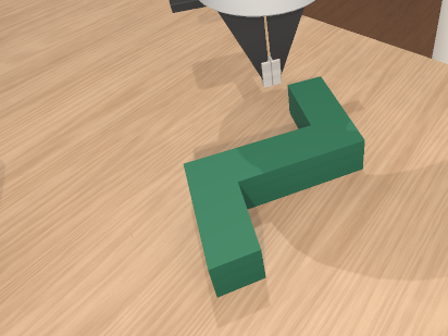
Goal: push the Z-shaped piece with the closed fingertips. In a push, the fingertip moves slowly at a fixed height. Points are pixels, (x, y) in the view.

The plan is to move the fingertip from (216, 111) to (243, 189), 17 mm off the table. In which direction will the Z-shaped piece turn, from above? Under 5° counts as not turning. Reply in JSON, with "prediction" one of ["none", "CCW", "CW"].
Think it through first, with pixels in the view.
In the view, it goes mostly down.
The center of mass is at (278, 166).
The push's line passes left of the center of mass.
Pushing down, left of the center of mass, turns it counterclockwise.
Answer: {"prediction": "CCW"}
